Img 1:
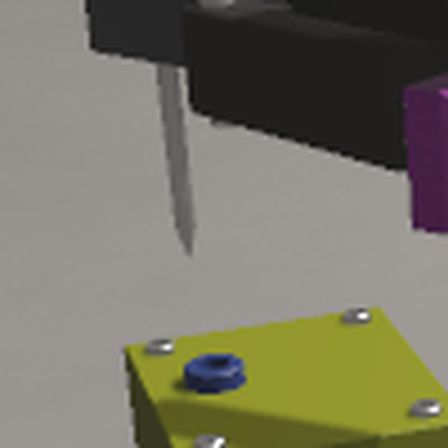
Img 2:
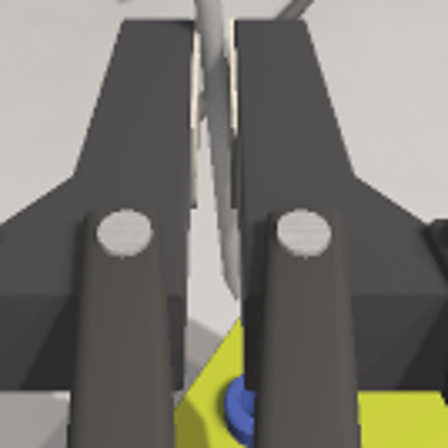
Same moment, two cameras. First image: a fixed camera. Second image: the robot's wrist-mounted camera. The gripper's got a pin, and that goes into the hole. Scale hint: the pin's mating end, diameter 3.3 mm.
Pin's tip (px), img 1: (189, 255)
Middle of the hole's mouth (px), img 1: (213, 363)
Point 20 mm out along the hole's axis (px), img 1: (201, 246)
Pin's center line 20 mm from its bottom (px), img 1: (174, 135)
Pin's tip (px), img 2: (237, 300)
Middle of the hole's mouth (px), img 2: (256, 400)
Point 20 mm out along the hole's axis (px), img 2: (255, 296)
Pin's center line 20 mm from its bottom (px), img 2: (226, 192)
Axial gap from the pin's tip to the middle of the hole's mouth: 19.1 mm
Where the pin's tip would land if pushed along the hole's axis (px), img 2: (239, 399)
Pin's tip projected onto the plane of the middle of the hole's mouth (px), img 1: (201, 368)
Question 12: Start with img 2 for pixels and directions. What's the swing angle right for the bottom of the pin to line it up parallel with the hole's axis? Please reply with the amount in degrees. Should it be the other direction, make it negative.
-3.1
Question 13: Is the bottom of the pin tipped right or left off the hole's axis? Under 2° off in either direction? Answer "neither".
Right
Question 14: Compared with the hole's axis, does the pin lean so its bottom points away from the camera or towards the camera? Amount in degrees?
2.5° away
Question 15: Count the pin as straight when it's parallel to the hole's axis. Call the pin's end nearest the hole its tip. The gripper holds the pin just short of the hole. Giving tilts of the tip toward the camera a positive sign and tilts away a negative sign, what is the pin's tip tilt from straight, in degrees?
-2.5°
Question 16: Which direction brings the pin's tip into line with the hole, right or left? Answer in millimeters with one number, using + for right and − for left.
2.6
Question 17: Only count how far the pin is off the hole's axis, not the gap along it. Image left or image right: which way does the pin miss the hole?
Image left
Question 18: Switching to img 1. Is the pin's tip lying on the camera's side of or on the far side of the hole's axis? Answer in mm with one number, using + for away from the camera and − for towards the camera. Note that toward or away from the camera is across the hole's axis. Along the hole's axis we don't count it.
-1.6
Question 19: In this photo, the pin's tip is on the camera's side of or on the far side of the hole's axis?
Camera's side
